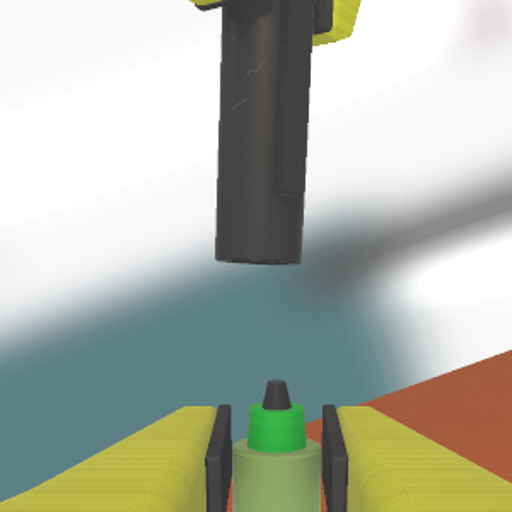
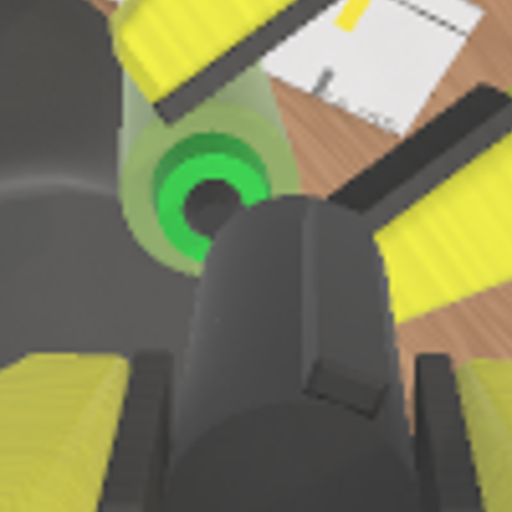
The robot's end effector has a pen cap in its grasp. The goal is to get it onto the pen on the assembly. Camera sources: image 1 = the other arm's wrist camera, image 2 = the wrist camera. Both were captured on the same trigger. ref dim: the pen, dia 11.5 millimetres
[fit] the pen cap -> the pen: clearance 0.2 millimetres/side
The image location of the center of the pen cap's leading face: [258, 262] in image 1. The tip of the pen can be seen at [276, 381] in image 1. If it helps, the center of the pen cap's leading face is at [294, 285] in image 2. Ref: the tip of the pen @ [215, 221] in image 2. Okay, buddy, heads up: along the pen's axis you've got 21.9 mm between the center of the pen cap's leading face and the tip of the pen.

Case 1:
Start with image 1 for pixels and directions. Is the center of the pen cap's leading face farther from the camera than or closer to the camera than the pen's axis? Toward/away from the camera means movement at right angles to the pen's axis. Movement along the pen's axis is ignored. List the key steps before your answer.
Image 1: leading end at [258, 262], pen at [276, 381]
Image 2: leading end at [294, 285], pen at [215, 221]
Let g be the gap along the axis, d the offset away from image 1's camera, and s the offset to the right in image 1
s ≈ -3.3 mm
In image 1 it looks 20.8 mm out along the axis: 0.99 g + 0.17 d = 20.8
In image 2 it looks 5.5 mm across the axis (right is positive): -0.88 d - 0.47 s = 5.5
Solving: g = 21.8 mm, d = -4.5 mm
Final answer: closer
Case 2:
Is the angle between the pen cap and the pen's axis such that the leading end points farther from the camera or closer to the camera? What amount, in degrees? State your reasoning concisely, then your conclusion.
If it were straight, the pen cap would be seen about 89° from end-on
It's seen about 93° from end-on
Its rear end leans 93 - 89 = 4° farther from the camera, so its leading end points closer to the camera
Final answer: 4 degrees closer
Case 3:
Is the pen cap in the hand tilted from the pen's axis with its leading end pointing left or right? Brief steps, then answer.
Leading end at [258, 262]
30 mm back along its center line: [265, 80]
If it were straight, that would be at [257, 77]
The difference has a component of 8.1 px right
At about 5.98 px/mm, that's 8.1 / 5.98 = 1.4 mm
Its rear end leans asin(1.4 / 30) = 3° that way, so its leading end points left
Final answer: left
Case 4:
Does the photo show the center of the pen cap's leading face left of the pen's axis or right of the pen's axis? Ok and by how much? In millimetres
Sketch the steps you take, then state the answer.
Leading end at [258, 262], pen at [276, 381]
Gap along the axis ≈ 21.9 mm
Pushed straight on, it lands at [258, 385]
Its miss has a component of 18.0 px left
Scale that way ≈ 5.39 px/mm
Offset = 18.0 / 5.39 = 3.3 mm
Final answer: 3.3 mm left
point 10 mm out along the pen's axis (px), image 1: [276, 328]
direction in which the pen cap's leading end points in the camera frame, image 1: [-0.04, 0.98, 0.17]
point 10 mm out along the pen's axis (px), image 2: [219, 249]
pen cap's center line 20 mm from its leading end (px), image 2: [293, 358]
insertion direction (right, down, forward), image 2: [-0.08, -0.32, 0.95]
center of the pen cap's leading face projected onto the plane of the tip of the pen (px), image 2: [276, 221]
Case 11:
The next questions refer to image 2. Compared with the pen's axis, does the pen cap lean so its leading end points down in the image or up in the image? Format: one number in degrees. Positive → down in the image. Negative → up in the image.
0
